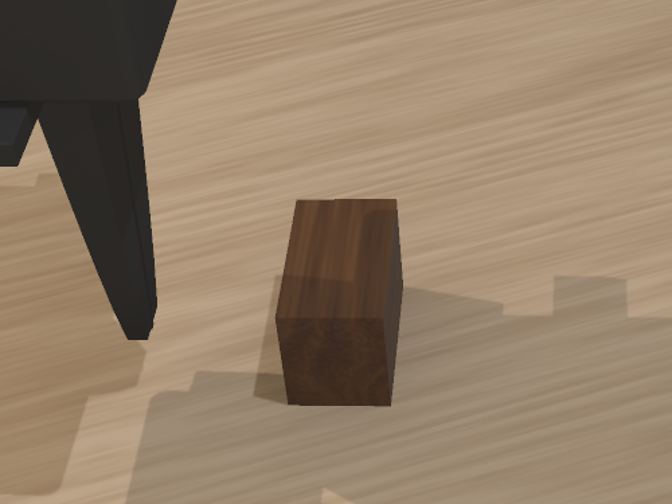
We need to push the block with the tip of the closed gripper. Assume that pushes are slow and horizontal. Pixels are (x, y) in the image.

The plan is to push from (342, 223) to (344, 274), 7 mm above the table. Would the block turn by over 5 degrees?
No.
